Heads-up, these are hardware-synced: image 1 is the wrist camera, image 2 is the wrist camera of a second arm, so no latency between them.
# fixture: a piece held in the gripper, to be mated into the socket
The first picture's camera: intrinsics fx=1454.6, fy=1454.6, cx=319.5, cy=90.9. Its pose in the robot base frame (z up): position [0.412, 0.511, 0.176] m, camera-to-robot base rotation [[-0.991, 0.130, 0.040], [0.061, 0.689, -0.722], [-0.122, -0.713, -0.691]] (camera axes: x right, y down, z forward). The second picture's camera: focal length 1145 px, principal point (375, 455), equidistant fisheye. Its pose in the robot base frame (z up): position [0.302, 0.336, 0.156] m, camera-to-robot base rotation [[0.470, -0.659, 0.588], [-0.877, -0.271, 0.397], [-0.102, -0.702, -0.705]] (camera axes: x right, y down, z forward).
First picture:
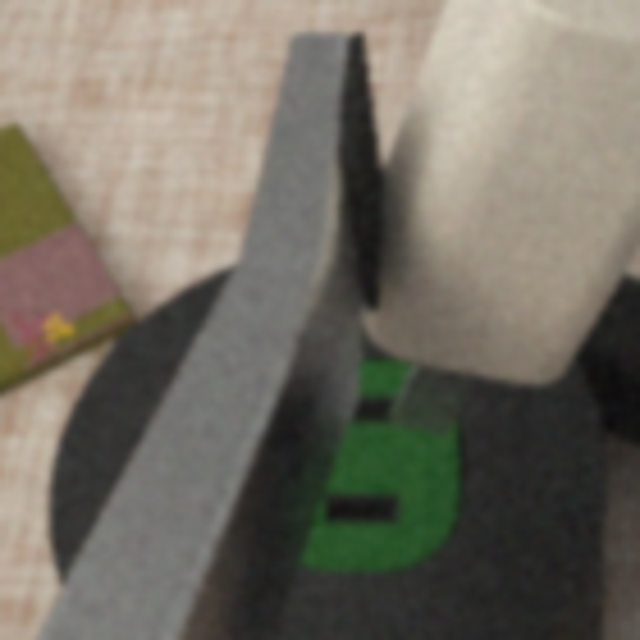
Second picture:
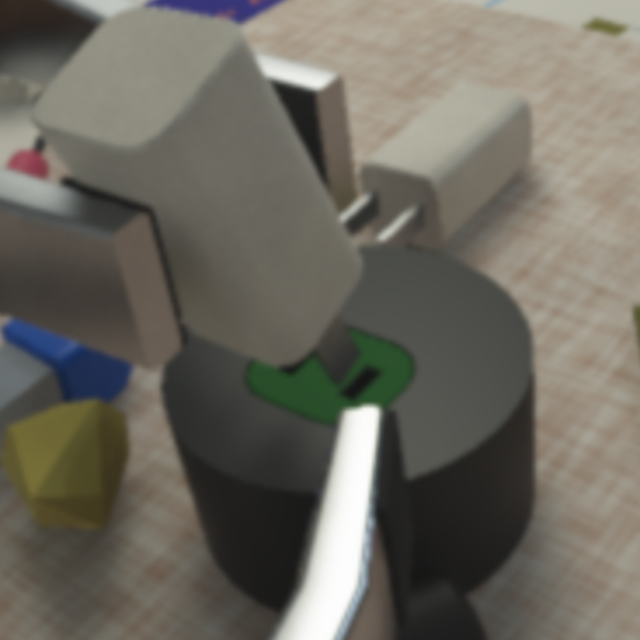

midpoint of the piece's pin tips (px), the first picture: (419, 376)
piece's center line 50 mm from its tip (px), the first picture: (576, 54)
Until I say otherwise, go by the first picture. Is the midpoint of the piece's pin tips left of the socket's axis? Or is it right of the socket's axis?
right
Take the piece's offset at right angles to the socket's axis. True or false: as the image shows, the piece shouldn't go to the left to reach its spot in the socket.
False
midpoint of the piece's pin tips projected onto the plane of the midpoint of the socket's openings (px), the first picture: (425, 425)
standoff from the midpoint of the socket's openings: 0.98 cm
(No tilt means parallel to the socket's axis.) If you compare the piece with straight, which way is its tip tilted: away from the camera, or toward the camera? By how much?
Away from the camera, 3 degrees
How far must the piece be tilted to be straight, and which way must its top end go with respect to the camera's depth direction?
3 degrees, top end away from the camera
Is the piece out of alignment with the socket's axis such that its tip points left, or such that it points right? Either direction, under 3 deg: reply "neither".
left
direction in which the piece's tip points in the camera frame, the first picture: [-0.22, 0.68, 0.70]
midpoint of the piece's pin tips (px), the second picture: (315, 356)
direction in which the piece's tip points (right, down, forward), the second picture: [0.29, 0.45, 0.84]
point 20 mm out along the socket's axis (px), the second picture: (312, 272)
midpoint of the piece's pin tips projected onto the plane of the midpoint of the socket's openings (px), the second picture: (323, 403)
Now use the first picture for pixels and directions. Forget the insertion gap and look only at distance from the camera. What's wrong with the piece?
Too far from the camera.
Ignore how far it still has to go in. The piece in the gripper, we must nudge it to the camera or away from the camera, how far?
To the camera, 2.9 mm.
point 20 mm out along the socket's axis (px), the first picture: (344, 352)
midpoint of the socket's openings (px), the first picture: (363, 457)
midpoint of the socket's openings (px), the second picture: (329, 370)
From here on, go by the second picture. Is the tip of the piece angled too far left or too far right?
Too far right
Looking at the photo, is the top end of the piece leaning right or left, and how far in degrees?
Left, 14°
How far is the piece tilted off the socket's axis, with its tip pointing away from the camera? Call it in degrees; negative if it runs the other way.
14
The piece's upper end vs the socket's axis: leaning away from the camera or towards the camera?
towards
